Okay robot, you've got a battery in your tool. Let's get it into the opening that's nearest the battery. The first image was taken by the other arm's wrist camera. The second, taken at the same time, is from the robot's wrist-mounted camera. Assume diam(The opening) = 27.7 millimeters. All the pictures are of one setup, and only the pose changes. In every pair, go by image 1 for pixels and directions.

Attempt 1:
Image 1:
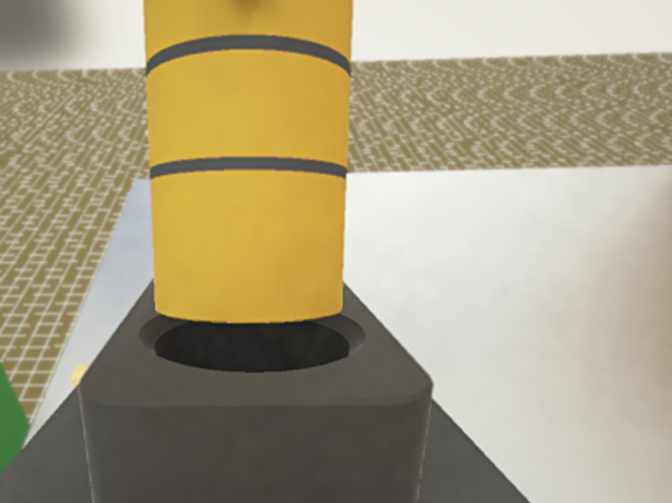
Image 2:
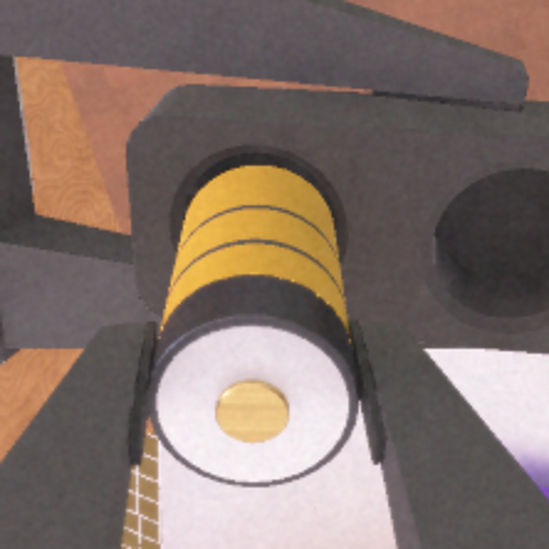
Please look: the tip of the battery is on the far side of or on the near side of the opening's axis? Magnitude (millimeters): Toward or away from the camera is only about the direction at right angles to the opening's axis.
Far side, 1 mm
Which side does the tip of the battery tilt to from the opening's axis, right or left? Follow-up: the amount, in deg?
0°
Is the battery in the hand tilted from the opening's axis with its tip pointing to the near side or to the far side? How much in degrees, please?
Near side, 8°
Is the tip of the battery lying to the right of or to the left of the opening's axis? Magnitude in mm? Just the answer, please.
0 mm
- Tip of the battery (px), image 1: [248, 309]
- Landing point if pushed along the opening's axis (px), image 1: [248, 327]

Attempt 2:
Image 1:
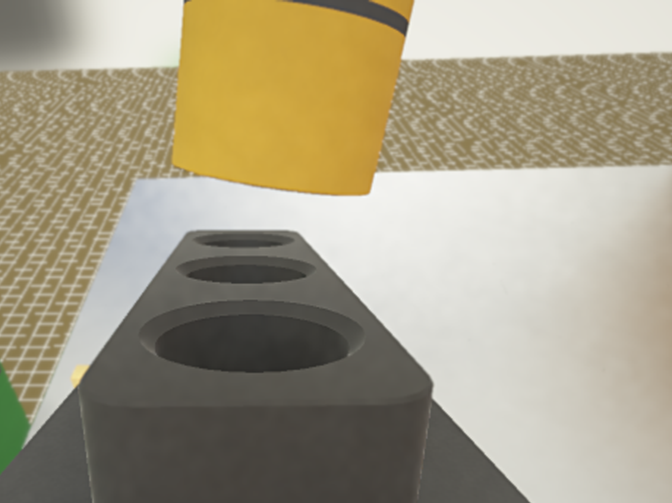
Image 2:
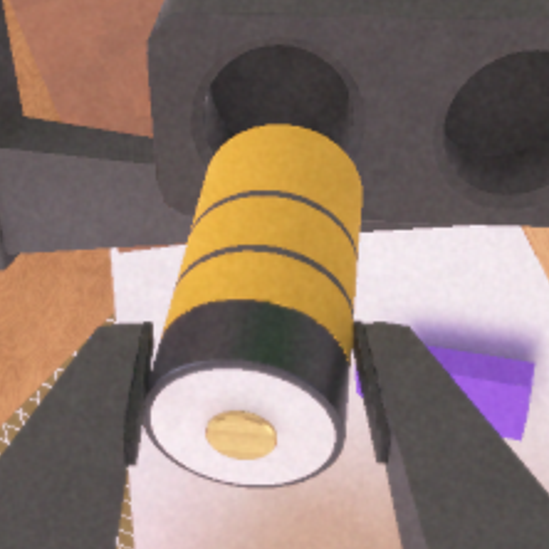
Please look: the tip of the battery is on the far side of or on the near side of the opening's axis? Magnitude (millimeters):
Far side, 2 mm
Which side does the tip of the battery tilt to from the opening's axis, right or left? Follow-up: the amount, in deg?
Left, 8°
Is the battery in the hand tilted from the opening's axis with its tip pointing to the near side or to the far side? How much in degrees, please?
Far side, 4°
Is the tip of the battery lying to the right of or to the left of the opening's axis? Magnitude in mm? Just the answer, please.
Right, 2 mm
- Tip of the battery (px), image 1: [271, 178]
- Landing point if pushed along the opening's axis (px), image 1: [268, 325]
